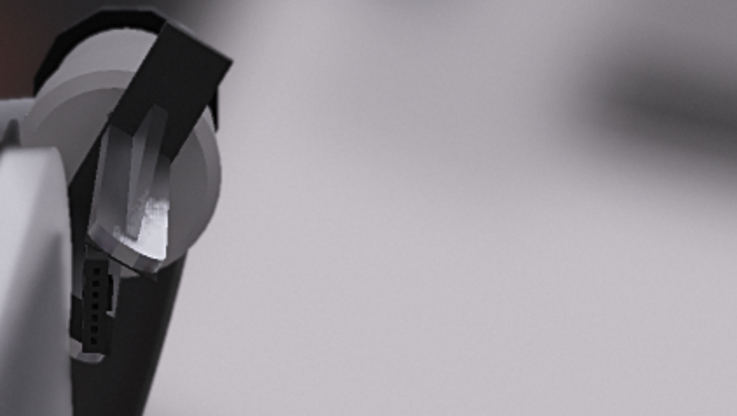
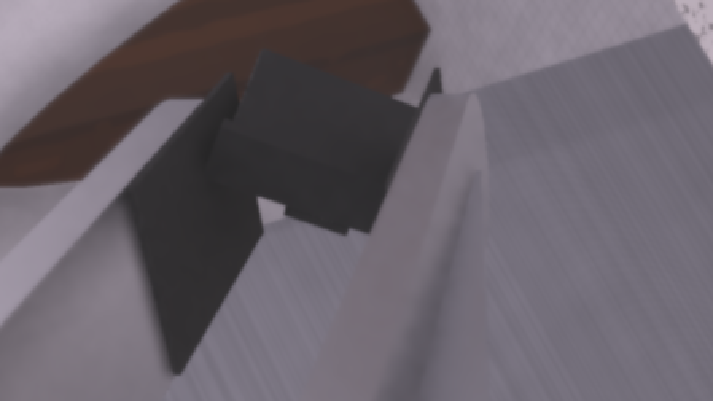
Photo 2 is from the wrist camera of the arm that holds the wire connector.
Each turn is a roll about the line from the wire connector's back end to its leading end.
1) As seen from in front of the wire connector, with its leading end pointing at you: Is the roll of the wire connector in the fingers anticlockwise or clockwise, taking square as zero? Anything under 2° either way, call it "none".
anticlockwise

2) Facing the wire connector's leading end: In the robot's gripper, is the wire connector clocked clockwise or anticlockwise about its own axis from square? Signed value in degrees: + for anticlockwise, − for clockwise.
28
